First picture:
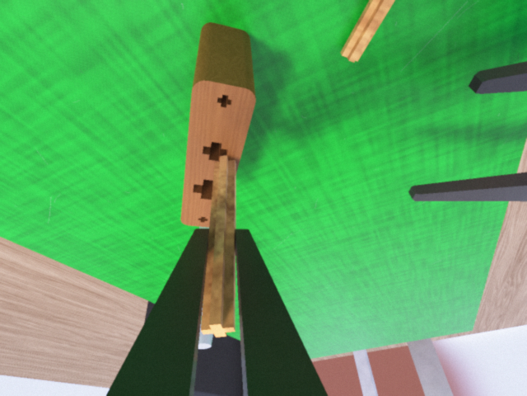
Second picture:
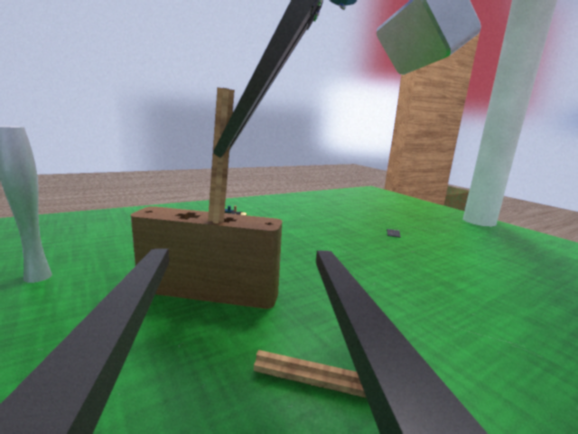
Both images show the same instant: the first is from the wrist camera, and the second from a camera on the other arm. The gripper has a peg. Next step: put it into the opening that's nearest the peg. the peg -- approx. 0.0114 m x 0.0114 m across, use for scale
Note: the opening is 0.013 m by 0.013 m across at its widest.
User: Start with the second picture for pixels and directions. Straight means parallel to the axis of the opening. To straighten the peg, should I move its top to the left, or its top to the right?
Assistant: Top to the left

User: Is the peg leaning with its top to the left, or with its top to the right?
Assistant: Top to the right
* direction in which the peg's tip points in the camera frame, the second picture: [-0.13, 0.95, 0.28]

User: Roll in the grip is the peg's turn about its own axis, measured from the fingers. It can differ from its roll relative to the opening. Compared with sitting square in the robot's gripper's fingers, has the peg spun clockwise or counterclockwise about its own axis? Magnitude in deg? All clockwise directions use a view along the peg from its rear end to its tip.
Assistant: 11° counterclockwise
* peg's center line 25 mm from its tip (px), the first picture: (224, 195)

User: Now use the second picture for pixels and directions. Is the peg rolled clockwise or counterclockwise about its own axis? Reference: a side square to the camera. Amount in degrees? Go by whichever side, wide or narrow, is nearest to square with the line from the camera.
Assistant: Hard to tell from this view: somewhere between 15° clockwise and 15° counterclockwise. I'd look again from closer, or from another side.

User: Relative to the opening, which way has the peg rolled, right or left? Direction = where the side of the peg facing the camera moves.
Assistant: right

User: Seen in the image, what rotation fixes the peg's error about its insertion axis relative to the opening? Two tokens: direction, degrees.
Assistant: clockwise 19
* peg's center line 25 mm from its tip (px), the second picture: (218, 187)
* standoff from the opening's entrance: 0.6 mm
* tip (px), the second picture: (215, 220)
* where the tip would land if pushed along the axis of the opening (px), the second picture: (215, 221)

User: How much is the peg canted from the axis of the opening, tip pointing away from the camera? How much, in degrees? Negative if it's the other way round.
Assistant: 0
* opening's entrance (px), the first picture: (215, 152)
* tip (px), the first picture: (225, 163)
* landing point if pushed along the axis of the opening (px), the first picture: (225, 162)

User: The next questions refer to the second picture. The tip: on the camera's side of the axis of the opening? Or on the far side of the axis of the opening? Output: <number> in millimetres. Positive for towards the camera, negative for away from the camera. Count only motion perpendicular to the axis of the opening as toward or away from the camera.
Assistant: 4.0

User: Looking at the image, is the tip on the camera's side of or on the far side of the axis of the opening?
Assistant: camera's side
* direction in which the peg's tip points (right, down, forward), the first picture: [-0.06, -0.72, 0.69]
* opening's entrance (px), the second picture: (227, 219)
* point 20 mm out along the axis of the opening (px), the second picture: (227, 193)

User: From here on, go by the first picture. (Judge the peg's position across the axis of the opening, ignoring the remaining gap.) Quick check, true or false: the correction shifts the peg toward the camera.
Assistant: True

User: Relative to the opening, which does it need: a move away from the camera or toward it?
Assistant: toward

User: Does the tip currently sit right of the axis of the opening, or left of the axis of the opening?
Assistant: right

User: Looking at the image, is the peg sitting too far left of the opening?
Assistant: No
